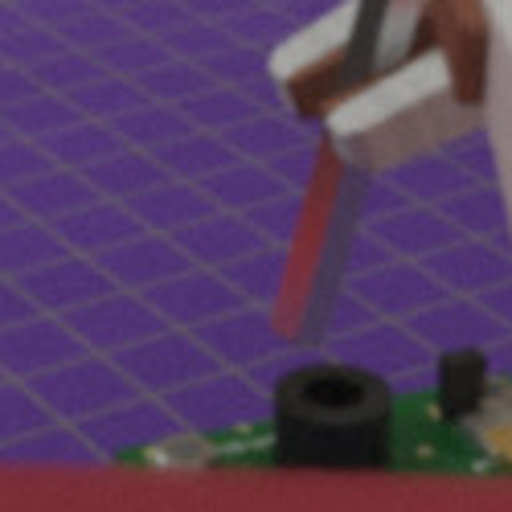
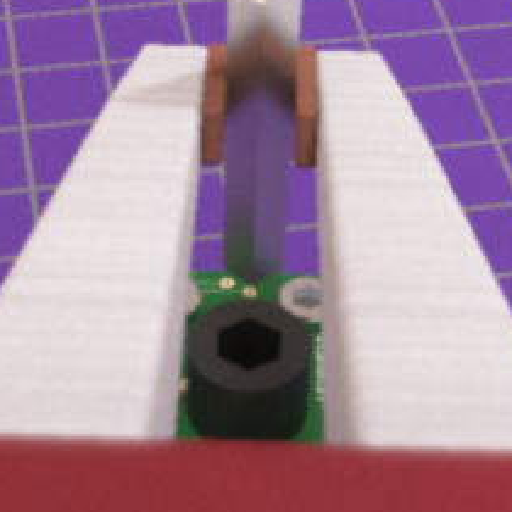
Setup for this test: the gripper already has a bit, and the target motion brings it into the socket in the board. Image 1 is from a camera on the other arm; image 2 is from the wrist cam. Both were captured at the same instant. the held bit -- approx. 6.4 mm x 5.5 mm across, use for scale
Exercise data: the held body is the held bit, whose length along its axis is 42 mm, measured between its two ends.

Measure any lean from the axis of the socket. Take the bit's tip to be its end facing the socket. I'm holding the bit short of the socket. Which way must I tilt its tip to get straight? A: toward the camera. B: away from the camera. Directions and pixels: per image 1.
B
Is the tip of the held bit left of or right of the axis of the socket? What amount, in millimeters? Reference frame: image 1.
Left, 3.7 mm
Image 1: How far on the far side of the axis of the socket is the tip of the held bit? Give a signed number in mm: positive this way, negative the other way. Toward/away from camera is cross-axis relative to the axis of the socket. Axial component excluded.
-1.5
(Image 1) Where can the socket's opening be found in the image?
(333, 392)
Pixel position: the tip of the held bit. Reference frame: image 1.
(297, 333)
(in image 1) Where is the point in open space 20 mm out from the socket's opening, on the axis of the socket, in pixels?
(339, 207)
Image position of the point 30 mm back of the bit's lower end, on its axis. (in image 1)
(378, 42)
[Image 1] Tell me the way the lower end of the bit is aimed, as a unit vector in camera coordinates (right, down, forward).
[-0.24, 0.94, 0.25]
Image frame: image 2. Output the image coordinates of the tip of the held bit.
(253, 257)
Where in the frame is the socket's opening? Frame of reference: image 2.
(249, 343)
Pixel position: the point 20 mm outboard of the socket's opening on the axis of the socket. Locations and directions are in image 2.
(253, 182)
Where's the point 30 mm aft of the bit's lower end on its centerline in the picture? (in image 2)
(261, 60)
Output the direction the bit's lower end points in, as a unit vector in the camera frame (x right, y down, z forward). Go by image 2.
[-0.03, 0.60, 0.80]
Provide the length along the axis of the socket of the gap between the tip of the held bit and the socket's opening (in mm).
7.2 mm
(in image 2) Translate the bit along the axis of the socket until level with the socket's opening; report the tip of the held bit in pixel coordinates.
(251, 313)
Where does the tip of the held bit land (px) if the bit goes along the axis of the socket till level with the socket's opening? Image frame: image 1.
(295, 399)
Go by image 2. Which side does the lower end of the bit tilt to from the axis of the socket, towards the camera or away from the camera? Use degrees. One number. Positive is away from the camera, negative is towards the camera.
15
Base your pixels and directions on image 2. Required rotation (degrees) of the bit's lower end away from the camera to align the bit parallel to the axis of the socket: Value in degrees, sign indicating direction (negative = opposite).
-15
